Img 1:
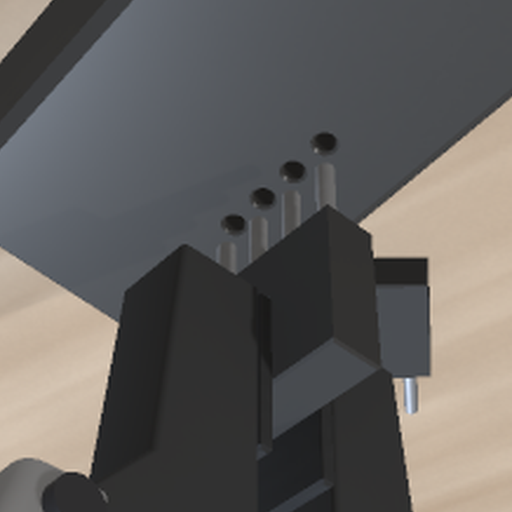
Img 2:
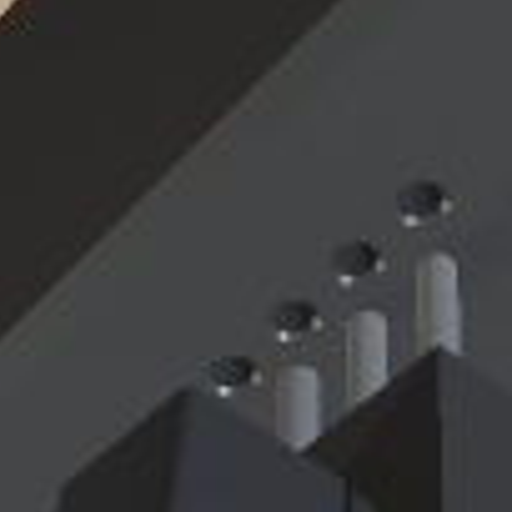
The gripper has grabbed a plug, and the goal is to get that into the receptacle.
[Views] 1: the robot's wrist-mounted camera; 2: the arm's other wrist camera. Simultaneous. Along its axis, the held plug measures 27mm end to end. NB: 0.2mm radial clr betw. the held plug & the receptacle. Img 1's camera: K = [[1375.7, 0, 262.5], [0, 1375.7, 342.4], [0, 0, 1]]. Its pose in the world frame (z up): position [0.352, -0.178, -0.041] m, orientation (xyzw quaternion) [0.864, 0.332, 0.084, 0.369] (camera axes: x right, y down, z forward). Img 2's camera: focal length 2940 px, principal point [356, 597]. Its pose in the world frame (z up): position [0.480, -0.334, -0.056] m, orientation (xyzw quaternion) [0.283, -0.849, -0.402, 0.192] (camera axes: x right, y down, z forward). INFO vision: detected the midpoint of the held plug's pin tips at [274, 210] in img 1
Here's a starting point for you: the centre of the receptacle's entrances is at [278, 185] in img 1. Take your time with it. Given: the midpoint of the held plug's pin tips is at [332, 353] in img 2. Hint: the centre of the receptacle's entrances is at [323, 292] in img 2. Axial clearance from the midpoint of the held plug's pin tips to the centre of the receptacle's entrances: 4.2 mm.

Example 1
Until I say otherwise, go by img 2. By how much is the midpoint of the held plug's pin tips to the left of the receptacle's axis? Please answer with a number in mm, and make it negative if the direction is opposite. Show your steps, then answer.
Tip at [332, 353], receptacle at [323, 292]
Gap along the axis ≈ 4.2 mm
Pushed straight in, it lands at [324, 291]
Its miss has a component of 0.7 px to the right
Scale that way ≈ 19.56 px/mm
Offset = 0.7 / 19.56 = 0.0 mm
Final answer: 0.0
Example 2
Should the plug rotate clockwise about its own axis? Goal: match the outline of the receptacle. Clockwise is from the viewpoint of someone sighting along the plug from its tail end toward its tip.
No
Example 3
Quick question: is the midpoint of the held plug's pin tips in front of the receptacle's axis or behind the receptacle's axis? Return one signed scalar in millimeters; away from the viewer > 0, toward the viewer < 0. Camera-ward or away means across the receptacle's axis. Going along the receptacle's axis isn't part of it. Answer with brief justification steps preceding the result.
Img 2: tip at [332, 353], receptacle at [323, 292]
Img 1: tip at [274, 210], receptacle at [278, 185]
Let g be the gap along the axis, d the offset away from img 2's camera, and s the offset to the right in img 2
s ≈ 0.0 mm
In img 2 it looks 3.1 mm out along the axis: 0.73 g + 0.68 d = 3.1
In img 1 it looks 2.6 mm out along the axis: 0.61 g - 0.78 d + 0.15 s = 2.6
Solving: g = 4.3 mm, d = 0.0 mm
Final answer: 0.0
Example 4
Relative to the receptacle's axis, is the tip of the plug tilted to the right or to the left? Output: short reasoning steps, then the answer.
Tip at [332, 353]
10 mm back along its center line: [331, 497]
If it were straight, that would be at [351, 506]
The difference has a component of 19.2 px to the left
At about 20.8 px/mm, that's 19.2 / 20.8 = 0.9 mm
Its tail end leans asin(0.9 / 10) = 5° that way, so its tip points to the right
Final answer: Right
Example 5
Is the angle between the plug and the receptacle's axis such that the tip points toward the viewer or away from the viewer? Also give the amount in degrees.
Away, 5°
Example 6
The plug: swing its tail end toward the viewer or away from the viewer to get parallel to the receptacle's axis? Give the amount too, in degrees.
Away, 5°
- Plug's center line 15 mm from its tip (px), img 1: [275, 314]
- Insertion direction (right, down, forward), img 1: [0.10, -0.69, 0.71]
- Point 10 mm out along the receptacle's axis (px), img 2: [342, 440]
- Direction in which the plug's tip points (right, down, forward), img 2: [0.00, -0.75, 0.66]
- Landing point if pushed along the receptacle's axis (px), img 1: [278, 185]
